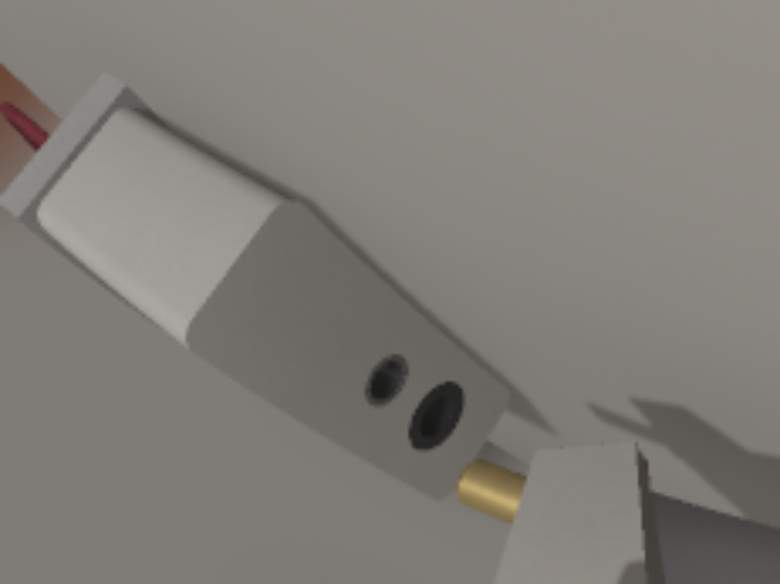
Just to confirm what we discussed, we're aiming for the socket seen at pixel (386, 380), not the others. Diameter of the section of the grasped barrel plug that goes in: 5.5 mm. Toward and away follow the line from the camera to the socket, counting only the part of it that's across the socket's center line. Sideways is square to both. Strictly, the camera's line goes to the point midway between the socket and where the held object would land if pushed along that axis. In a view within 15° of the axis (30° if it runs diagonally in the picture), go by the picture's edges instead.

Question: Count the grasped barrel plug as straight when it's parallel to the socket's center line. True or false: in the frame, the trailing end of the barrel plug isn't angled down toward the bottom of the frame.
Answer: True
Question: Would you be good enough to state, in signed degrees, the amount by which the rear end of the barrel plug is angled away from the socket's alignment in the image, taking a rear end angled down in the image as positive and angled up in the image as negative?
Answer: -6°
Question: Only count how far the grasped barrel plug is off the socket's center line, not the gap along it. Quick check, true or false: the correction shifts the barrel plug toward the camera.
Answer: False
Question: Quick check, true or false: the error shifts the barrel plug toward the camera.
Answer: True
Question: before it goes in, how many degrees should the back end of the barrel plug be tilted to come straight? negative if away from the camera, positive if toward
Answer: +4°
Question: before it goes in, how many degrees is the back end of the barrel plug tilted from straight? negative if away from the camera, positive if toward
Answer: -4°
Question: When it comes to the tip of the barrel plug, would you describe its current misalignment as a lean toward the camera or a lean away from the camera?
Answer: Toward
